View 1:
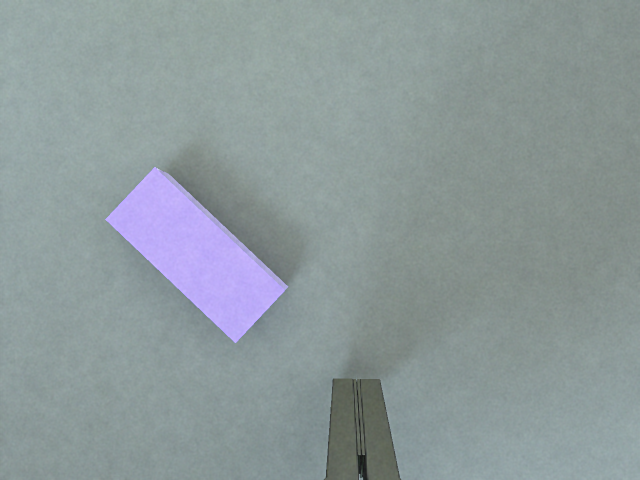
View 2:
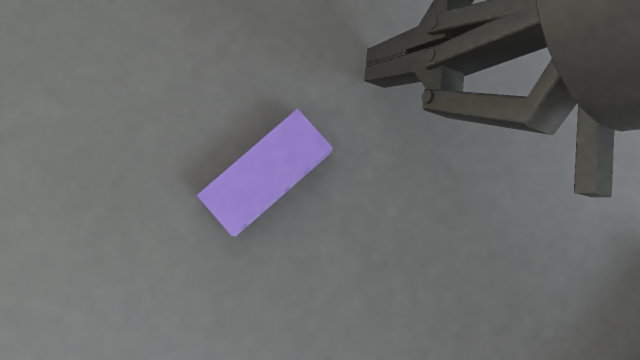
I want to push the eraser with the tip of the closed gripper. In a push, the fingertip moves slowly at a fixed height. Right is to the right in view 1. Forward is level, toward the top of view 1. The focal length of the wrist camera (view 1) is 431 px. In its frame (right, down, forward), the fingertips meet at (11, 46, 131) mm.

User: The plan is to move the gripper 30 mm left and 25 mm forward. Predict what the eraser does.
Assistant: It slides along with almost no turn.
